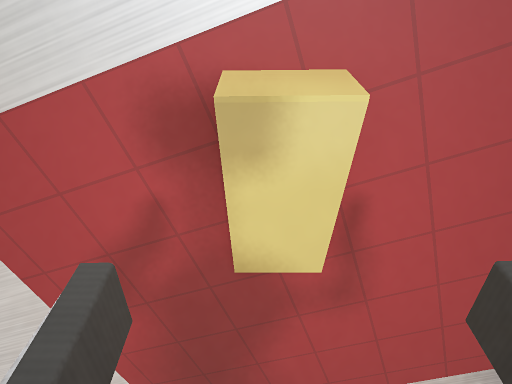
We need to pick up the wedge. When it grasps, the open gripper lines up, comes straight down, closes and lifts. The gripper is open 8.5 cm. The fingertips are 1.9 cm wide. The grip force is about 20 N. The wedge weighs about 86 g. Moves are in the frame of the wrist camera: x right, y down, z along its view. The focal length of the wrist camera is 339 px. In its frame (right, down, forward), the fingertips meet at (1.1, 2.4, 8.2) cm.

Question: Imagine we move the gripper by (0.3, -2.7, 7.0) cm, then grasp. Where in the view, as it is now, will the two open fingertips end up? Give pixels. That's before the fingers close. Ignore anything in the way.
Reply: (191, 185) and (382, 184)

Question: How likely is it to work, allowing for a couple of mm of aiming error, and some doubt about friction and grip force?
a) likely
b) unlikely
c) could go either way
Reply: a

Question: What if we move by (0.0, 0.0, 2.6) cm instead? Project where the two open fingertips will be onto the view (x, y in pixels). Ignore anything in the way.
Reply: (156, 269) and (423, 267)

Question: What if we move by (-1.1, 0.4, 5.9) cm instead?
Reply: (152, 261) and (357, 260)

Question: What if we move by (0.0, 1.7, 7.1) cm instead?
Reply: (185, 283) and (374, 282)

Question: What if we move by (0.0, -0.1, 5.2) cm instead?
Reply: (175, 251) and (391, 250)

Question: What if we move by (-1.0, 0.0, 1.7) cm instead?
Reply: (114, 275) and (404, 274)

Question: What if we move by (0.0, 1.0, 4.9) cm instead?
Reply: (173, 282) and (394, 281)
